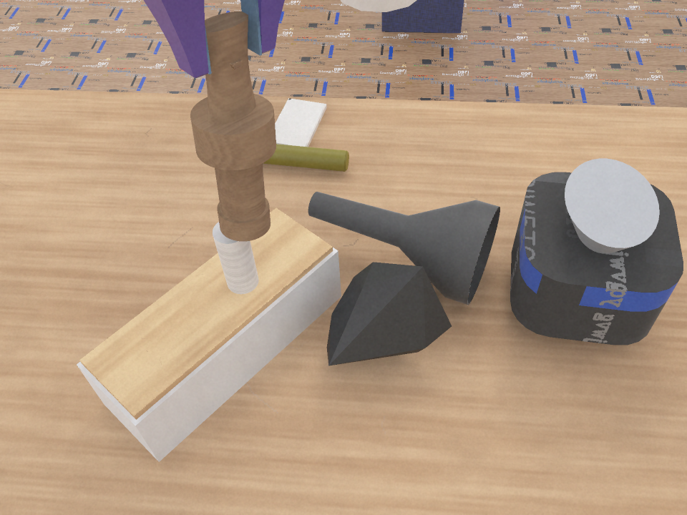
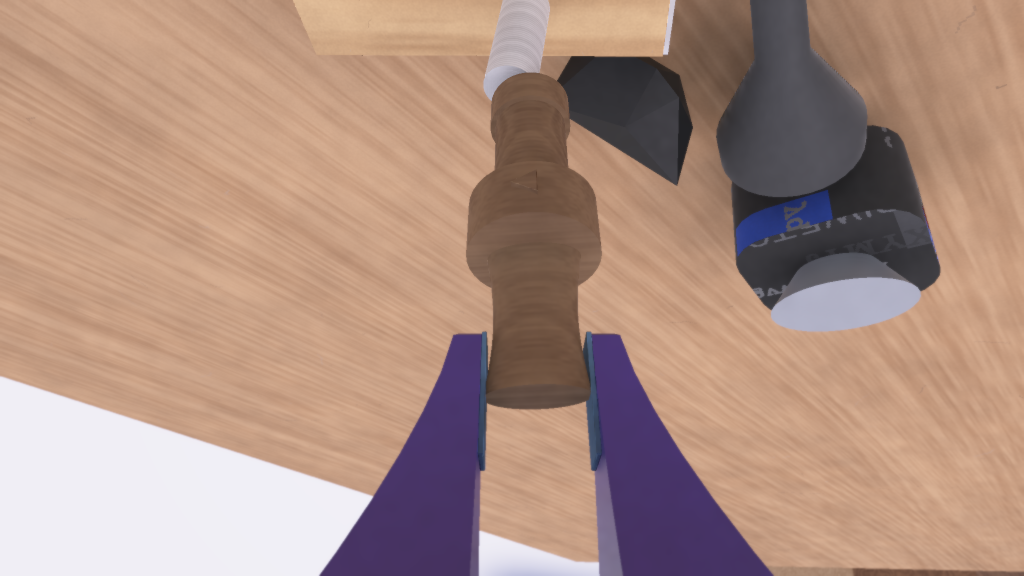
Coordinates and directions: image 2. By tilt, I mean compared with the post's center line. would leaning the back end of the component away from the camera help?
yes
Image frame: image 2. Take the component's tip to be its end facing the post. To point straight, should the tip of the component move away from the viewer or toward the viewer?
toward
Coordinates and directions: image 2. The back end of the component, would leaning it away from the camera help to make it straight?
Yes
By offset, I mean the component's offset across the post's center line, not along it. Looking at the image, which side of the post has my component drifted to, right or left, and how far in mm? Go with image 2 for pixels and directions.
Right, 5.3 mm
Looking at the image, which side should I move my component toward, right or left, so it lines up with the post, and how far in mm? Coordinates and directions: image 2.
Left, 5.3 mm
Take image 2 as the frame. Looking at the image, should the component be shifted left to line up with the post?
Yes
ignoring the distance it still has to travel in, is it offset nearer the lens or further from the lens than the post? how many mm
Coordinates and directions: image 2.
further from the lens, 2.4 mm
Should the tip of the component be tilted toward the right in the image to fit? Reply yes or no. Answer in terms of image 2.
yes
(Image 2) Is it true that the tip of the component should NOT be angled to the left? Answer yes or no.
yes
